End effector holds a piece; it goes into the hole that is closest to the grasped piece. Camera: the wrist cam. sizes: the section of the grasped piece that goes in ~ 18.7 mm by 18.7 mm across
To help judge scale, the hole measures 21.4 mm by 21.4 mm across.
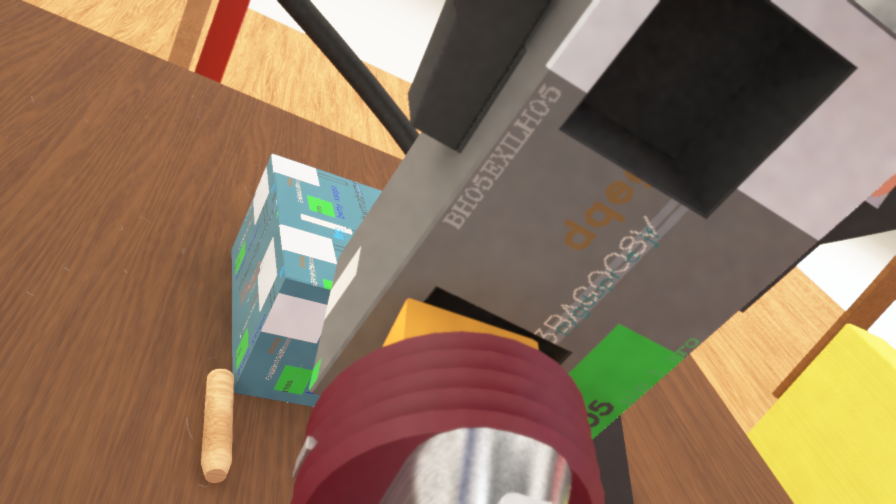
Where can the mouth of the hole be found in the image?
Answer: x=462, y=370

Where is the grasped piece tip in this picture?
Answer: x=445, y=364

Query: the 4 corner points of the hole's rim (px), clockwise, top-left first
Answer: x=436, y=288, x=569, y=353, x=483, y=439, x=359, y=387

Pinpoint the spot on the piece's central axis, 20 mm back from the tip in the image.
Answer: x=444, y=486

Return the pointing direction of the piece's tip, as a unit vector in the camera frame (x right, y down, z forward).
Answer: [0.00, -0.57, 0.82]

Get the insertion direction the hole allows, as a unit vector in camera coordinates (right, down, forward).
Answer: [0.00, -0.58, 0.81]

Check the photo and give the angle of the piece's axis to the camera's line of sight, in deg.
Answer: 44°

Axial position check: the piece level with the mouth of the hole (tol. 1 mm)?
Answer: yes

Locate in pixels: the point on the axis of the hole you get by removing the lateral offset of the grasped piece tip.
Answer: x=462, y=371

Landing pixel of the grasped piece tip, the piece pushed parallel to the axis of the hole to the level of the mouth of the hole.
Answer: x=445, y=362

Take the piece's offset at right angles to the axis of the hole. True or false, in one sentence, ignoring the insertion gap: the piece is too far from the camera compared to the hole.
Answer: False, it is not too far from the camera.

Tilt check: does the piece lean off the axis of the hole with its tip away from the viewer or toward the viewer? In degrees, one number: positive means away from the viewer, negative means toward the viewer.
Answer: 1

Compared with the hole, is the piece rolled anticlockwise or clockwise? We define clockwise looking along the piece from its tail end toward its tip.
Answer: anticlockwise

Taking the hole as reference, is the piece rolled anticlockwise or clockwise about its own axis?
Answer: anticlockwise
